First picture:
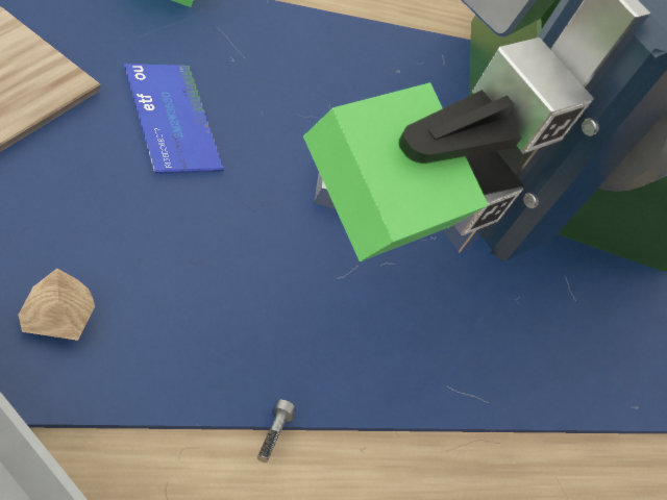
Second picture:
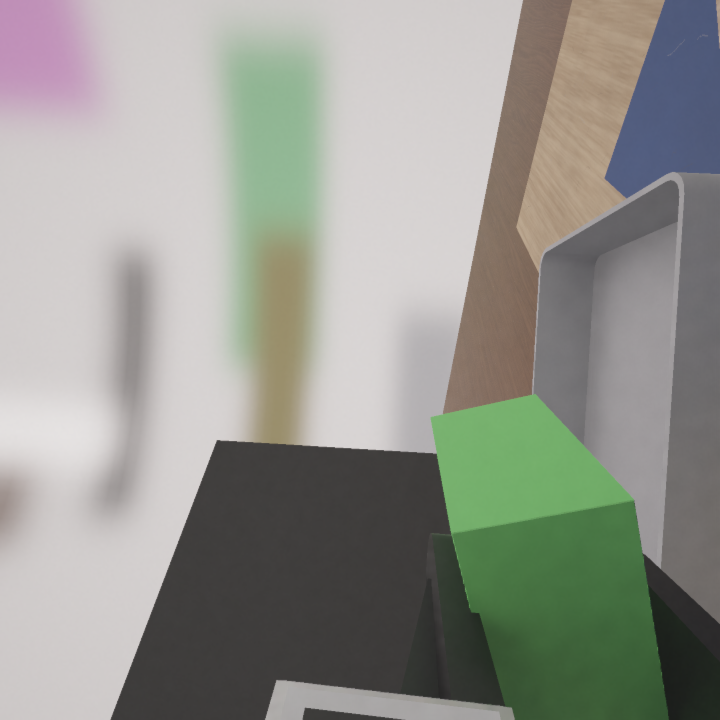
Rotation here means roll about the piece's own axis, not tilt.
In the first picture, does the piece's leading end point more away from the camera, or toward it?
Toward
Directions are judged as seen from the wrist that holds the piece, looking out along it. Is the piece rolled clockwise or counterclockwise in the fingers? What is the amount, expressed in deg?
Counterclockwise, 18°
